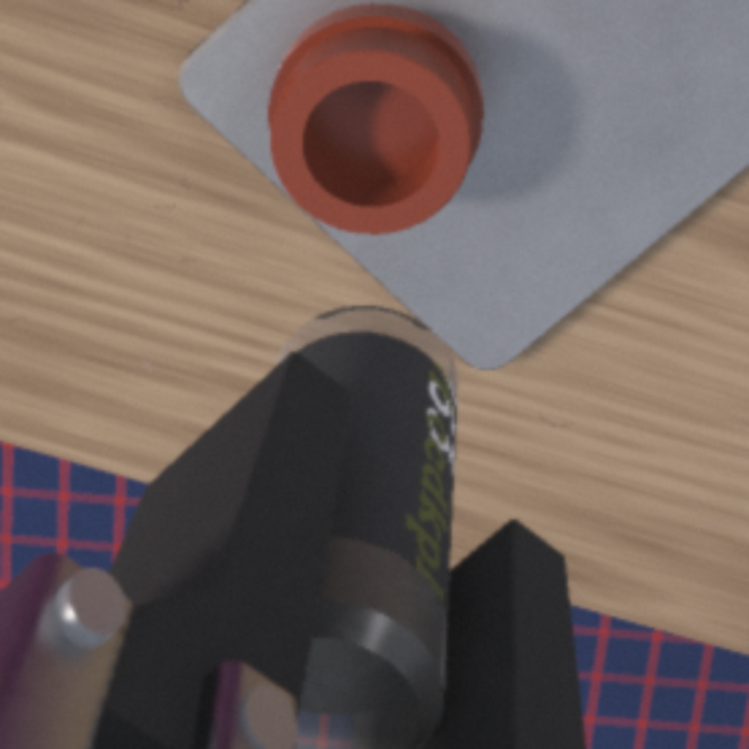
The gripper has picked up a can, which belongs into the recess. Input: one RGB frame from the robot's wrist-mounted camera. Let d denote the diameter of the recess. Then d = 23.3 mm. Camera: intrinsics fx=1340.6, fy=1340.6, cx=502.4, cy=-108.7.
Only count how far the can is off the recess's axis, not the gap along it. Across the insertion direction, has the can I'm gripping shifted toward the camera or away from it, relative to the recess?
It has shifted toward the camera.

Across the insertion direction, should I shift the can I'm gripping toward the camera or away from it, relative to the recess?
I should shift it away from the camera.

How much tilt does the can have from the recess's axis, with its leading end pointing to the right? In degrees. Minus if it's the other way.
0.1

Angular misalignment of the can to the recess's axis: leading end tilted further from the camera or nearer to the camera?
Nearer

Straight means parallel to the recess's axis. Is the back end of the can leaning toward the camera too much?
No

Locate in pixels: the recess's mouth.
(370, 144)

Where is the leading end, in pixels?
(367, 371)

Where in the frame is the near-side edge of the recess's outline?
(380, 81)

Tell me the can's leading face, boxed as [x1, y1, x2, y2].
[294, 309, 441, 432]

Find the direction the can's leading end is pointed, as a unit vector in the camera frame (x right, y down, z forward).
[0.00, -0.32, 0.95]

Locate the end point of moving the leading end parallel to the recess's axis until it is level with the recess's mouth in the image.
(400, 128)
